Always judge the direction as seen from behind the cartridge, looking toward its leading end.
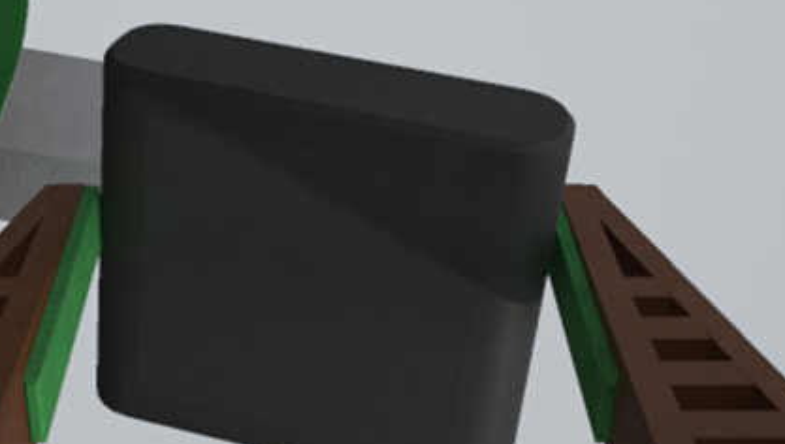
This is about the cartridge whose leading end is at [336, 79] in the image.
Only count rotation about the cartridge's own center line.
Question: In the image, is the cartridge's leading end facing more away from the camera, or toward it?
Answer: Toward
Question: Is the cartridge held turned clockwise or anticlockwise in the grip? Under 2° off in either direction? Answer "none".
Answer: Anticlockwise
